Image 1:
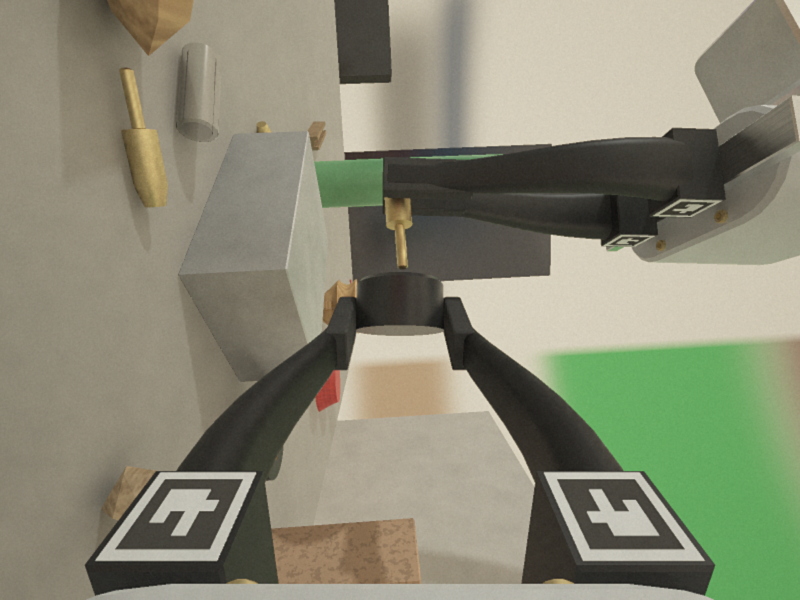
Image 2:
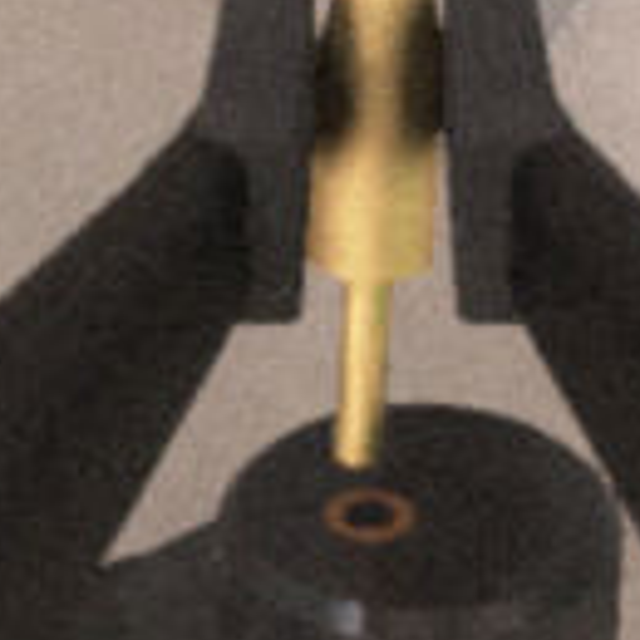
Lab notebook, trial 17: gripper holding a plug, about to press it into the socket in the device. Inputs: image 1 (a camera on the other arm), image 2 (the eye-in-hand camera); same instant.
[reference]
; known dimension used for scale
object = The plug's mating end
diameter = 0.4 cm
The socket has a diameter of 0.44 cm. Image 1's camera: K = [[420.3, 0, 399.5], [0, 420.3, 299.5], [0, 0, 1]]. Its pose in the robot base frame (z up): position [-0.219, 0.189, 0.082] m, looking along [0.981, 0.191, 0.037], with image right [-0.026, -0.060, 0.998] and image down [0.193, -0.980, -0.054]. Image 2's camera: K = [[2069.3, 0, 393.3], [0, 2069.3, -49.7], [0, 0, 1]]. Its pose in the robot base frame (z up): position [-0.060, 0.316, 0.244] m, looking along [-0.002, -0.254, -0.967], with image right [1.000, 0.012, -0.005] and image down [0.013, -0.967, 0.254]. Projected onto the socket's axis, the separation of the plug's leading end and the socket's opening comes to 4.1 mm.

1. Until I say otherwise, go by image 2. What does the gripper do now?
Swing the plug's back end 3° to the left and 4° nearer to the camera, pivoting on its tip. Shift the plug 1 mm to the right and 2 mm nearer to the camera. Then guide it straight in.
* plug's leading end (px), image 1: [402, 268]
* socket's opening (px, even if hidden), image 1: [407, 279]
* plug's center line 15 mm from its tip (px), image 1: [399, 232]
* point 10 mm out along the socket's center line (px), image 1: [407, 254]
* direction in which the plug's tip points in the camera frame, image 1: [0.07, 0.97, -0.23]
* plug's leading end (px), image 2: [358, 460]
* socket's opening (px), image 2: [369, 515]
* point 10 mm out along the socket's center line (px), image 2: [370, 408]
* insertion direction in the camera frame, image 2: [-0.01, 0.95, 0.31]
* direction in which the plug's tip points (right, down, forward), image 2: [-0.06, 0.97, 0.24]
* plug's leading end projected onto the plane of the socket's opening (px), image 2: [357, 503]
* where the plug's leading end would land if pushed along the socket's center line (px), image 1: [402, 278]
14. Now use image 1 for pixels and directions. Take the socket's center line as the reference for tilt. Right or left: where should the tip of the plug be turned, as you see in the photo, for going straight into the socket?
left
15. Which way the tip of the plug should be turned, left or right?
It should be turned to the left.
